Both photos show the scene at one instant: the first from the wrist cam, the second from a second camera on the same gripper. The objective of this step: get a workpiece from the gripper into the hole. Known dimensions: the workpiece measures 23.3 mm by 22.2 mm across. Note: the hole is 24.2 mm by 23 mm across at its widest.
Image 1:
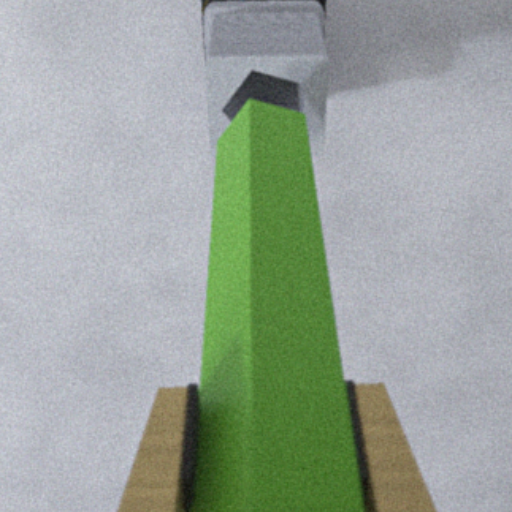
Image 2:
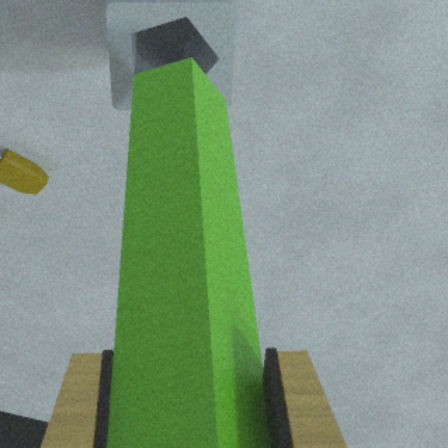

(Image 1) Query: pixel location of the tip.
(265, 139)
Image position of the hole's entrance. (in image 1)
(266, 109)
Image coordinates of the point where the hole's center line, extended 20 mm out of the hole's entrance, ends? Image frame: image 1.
(268, 147)
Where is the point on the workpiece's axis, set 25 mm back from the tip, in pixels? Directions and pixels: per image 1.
(267, 197)
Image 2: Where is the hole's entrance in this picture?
(171, 59)
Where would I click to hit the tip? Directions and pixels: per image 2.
(175, 100)
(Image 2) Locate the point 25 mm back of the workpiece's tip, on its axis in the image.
(177, 160)
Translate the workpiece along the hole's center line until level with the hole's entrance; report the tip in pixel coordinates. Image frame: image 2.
(174, 63)
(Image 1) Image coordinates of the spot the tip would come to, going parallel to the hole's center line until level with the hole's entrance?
(263, 105)
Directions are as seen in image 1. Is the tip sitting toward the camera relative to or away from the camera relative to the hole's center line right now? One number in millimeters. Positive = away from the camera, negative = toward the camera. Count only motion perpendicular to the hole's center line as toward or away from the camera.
-1.4
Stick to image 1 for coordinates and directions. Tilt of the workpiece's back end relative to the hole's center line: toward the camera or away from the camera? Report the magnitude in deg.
0 deg
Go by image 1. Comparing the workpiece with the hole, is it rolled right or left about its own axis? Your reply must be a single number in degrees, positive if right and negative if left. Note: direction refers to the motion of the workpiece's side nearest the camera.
0
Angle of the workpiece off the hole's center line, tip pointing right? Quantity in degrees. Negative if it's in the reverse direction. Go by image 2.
0
